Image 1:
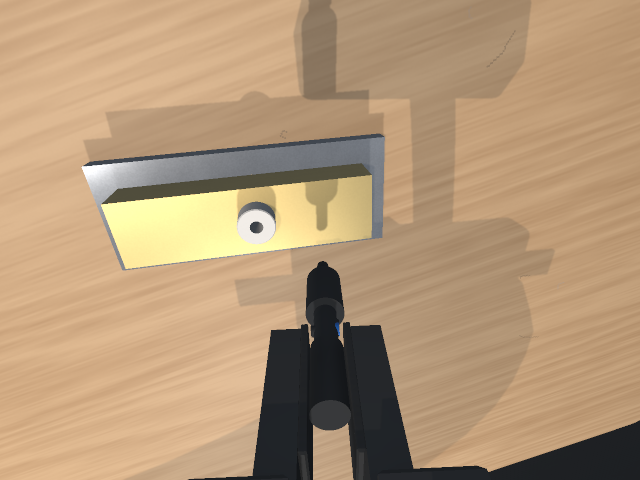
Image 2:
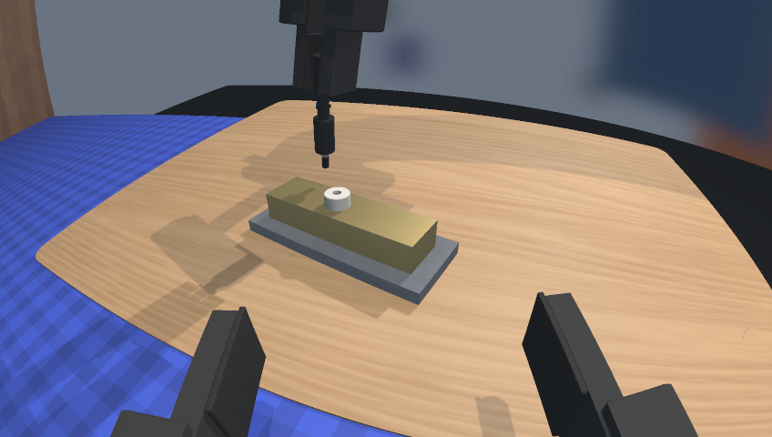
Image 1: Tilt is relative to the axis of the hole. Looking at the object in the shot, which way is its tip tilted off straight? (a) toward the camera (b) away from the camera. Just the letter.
b
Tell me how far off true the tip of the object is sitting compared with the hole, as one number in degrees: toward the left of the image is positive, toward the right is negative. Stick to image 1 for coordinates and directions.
-7°
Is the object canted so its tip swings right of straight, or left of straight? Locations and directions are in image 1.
Right
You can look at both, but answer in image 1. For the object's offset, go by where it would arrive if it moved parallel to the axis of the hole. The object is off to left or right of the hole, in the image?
Right
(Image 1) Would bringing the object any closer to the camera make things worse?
No
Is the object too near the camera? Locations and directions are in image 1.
No
